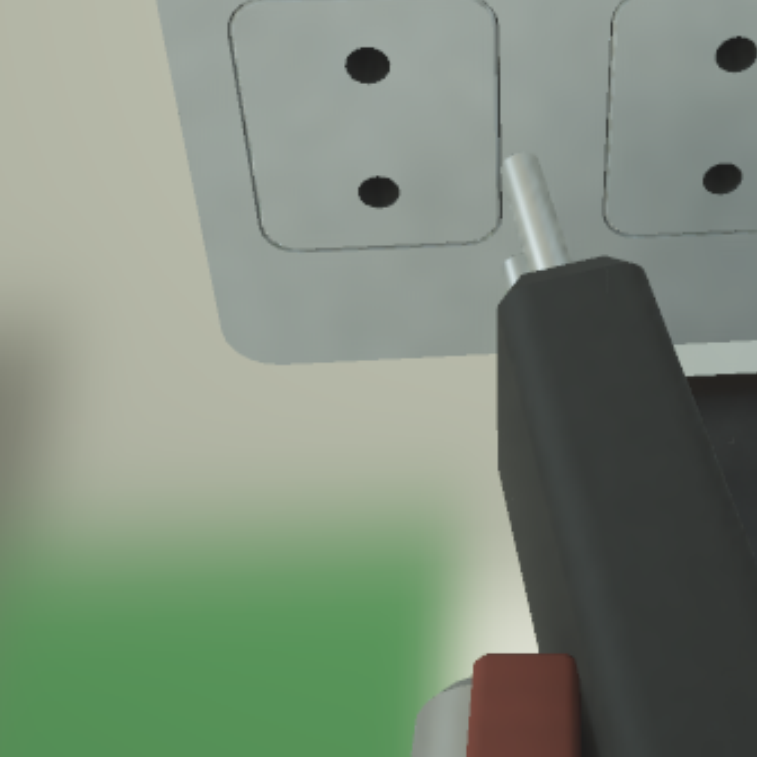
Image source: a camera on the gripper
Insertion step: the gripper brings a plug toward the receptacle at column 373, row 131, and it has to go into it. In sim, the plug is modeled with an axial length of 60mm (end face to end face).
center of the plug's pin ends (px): [517, 214]
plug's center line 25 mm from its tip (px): [579, 426]
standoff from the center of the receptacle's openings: 10.2 mm
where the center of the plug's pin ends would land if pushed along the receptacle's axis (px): [514, 157]
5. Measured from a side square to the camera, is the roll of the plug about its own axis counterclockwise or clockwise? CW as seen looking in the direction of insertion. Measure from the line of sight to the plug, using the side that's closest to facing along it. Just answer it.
clockwise
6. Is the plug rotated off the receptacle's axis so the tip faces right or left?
left
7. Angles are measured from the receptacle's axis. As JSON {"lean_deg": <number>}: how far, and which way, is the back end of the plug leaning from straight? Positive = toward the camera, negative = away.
{"lean_deg": -11.1}
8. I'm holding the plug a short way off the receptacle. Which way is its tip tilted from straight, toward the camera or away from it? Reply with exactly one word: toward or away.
toward
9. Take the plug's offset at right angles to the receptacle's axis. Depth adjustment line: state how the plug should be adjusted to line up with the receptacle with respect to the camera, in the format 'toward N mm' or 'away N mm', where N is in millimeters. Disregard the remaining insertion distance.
toward 3.5 mm
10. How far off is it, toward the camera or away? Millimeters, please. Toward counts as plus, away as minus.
-3.5 mm
